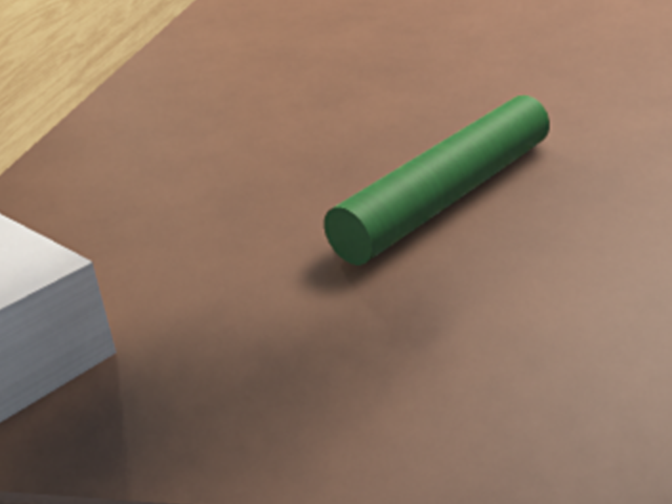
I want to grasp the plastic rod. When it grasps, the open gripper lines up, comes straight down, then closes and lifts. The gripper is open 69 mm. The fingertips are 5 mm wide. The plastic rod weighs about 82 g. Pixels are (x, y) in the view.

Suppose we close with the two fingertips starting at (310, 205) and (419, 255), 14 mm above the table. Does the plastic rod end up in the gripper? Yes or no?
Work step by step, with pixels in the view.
Way in: clear.
The fingers overlap it by 15 mm from their tips.
Width at the pads: 28 mm
Once gripped, the pads press on it about 5° from head-on.
Weight: about 82 g
Center of mass: (447, 172), 64 mm horizontally from the middle of where it's gripped
The pads can hold that.
Answer: Yes
